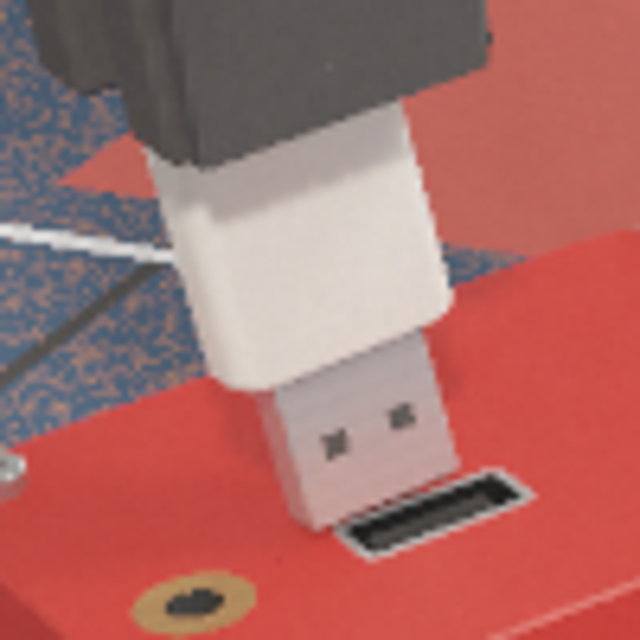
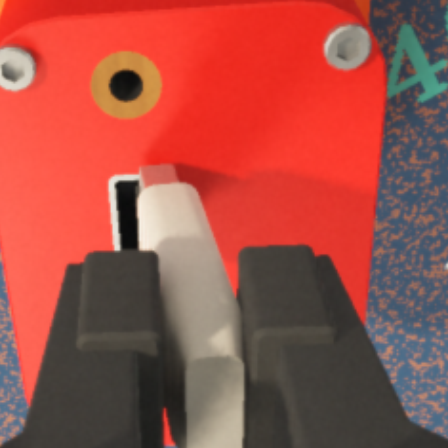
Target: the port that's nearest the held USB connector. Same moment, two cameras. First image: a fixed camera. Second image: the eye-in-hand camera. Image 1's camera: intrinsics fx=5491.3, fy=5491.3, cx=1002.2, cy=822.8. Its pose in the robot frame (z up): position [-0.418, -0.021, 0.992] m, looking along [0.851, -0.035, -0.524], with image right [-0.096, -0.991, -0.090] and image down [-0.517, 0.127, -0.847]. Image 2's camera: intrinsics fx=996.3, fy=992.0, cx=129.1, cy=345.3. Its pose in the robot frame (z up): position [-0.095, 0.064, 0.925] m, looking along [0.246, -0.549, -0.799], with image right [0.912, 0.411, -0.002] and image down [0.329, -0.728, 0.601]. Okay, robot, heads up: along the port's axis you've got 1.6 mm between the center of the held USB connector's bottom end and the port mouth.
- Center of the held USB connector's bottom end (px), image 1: (375, 493)
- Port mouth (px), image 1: (433, 514)
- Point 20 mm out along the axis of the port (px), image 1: (392, 262)
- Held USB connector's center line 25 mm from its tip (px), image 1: (286, 174)
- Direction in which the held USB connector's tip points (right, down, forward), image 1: [0.19, 0.86, 0.47]
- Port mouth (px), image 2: (135, 220)
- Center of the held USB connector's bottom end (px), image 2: (157, 206)
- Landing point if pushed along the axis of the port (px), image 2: (157, 200)
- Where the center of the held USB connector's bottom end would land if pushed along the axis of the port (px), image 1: (378, 512)
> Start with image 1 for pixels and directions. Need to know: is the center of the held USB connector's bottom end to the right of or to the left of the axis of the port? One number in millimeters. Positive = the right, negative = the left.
-4
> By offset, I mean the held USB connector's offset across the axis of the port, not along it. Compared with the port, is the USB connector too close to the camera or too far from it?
Too far
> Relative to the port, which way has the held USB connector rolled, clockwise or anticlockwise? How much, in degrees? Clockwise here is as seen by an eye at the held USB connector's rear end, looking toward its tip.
Clockwise, 2 degrees
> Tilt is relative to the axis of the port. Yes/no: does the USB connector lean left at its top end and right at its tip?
yes
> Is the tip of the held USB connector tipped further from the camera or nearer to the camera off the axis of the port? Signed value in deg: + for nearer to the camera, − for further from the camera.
4
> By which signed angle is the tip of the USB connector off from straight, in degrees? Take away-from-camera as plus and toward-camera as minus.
-4°
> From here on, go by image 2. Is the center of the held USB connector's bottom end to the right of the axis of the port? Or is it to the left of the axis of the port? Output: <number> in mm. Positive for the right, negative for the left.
3
